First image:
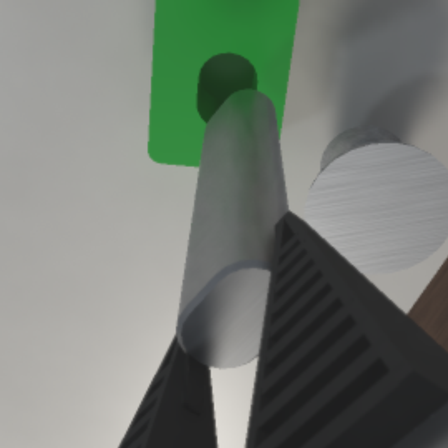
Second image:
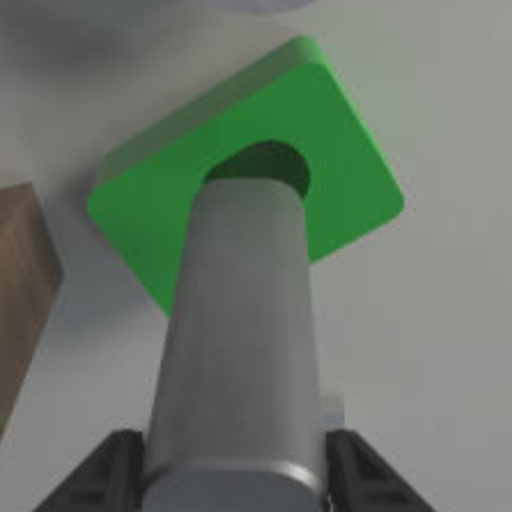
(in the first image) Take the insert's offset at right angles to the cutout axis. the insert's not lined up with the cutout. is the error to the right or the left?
to the right
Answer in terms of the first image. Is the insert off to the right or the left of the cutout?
It's off to the right.
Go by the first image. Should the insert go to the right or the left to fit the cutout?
It should go to the left.
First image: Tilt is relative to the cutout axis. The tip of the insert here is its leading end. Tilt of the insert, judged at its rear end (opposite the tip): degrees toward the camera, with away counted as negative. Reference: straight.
3°
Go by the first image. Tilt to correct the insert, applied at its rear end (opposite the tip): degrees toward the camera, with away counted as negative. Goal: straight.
-3°
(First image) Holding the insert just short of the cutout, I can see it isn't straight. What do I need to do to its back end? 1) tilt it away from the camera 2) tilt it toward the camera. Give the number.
1
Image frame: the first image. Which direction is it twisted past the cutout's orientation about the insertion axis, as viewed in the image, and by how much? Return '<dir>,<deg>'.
clockwise,32
